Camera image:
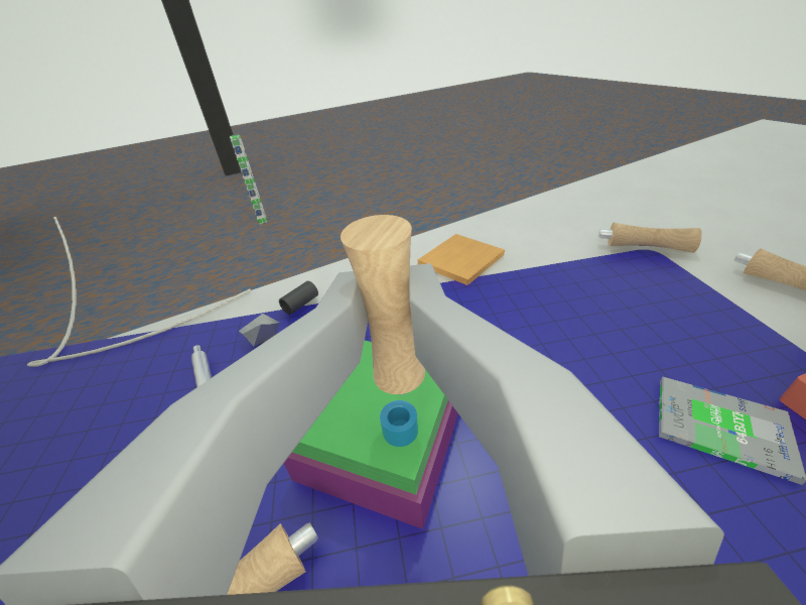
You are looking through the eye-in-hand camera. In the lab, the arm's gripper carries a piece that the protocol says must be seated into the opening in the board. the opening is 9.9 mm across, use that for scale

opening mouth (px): [398, 415]
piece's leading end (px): [401, 388]
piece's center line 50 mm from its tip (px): [387, 302]
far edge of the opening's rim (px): [397, 406]
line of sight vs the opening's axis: 36°
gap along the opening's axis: 9.9 mm
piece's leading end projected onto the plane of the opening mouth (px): [403, 401]

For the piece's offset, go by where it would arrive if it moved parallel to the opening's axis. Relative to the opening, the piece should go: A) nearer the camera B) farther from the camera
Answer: A

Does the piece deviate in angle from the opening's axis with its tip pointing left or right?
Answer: right

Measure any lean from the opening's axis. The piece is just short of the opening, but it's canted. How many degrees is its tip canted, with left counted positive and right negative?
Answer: -2°

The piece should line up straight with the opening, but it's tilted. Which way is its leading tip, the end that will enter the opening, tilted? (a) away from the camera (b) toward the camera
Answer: a

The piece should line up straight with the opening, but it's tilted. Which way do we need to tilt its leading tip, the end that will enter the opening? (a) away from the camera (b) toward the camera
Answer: b
